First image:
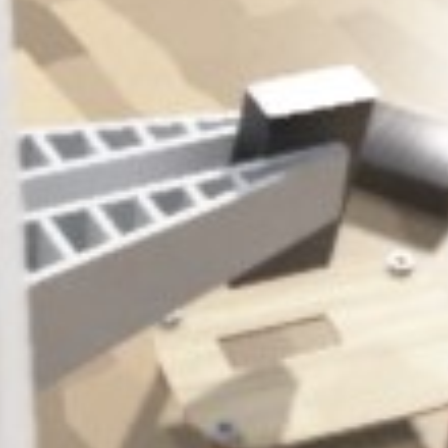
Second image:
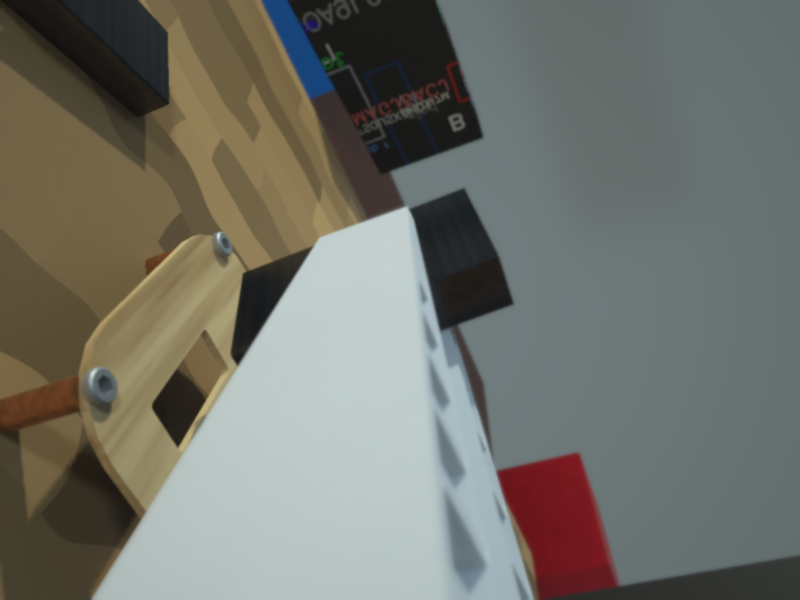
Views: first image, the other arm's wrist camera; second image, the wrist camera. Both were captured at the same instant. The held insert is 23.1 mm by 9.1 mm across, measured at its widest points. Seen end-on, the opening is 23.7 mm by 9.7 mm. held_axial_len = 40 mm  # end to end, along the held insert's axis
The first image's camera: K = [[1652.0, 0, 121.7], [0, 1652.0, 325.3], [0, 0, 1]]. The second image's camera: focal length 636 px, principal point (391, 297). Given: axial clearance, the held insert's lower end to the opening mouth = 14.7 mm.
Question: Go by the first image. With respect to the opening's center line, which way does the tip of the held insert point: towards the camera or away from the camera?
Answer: towards
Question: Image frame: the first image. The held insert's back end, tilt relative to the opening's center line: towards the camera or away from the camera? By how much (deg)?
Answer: away, 3°
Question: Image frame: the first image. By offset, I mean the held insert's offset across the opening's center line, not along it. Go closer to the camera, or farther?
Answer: Closer.
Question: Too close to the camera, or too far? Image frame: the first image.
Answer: Too far.
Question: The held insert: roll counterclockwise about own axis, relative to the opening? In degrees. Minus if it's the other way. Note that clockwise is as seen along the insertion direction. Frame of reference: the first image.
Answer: 10
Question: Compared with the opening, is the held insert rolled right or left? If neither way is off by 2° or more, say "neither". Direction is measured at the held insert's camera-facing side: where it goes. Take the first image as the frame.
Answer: right
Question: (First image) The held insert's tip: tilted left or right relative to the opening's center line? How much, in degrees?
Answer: left, 8°
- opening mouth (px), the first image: (279, 341)
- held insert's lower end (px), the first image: (269, 264)
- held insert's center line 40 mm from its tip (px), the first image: (311, 90)
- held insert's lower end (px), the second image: (250, 330)
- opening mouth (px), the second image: (194, 386)
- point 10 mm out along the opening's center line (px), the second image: (245, 371)
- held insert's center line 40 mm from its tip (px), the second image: (486, 242)
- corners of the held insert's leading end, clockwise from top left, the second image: (243, 271), (267, 311), (259, 398), (229, 355)
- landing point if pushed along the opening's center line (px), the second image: (173, 354)
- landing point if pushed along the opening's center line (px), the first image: (266, 319)
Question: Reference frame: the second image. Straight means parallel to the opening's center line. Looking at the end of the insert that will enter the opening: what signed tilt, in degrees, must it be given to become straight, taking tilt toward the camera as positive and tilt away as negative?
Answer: -8°
